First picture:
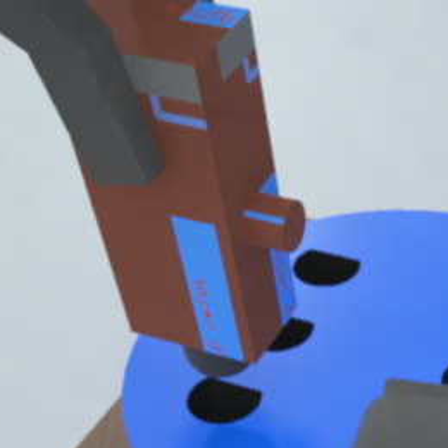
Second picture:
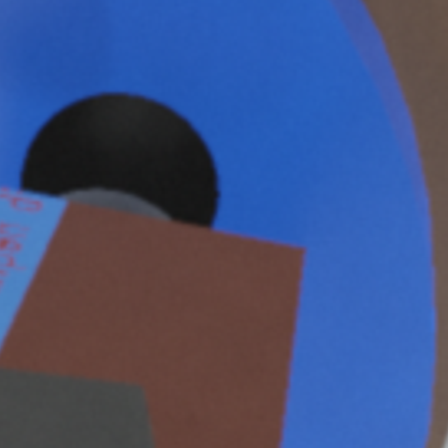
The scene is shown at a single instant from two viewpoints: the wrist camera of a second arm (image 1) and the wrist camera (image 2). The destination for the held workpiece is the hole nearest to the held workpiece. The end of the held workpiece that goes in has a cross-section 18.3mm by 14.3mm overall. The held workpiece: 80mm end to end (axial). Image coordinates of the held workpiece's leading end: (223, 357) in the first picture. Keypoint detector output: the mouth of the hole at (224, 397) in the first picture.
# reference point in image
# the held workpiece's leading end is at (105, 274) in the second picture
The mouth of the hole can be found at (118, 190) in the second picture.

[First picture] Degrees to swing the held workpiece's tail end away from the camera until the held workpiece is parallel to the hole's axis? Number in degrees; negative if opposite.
0.9

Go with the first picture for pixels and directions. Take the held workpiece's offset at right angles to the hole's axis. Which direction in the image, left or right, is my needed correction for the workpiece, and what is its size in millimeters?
Left, 2.0 mm

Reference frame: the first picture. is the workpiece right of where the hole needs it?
yes

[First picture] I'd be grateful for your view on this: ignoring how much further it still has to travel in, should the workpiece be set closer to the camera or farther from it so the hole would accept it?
closer

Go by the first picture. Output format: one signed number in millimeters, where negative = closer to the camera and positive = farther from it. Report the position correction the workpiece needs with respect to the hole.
-4.0

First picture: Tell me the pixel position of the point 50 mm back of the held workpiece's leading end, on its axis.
(179, 171)

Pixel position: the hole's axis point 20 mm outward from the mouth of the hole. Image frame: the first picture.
(209, 333)

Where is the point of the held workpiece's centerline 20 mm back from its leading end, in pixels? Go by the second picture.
(70, 367)

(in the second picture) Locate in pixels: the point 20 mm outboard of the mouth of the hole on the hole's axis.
(85, 275)

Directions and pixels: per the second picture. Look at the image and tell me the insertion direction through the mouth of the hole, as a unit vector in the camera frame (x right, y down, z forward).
[0.21, -0.51, 0.83]

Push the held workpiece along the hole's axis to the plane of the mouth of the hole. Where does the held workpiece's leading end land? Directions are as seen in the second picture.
(119, 235)

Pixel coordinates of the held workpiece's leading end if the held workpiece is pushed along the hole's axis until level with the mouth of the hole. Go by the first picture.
(230, 385)

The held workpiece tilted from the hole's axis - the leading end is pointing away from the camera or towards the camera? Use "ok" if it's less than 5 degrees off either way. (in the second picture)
ok
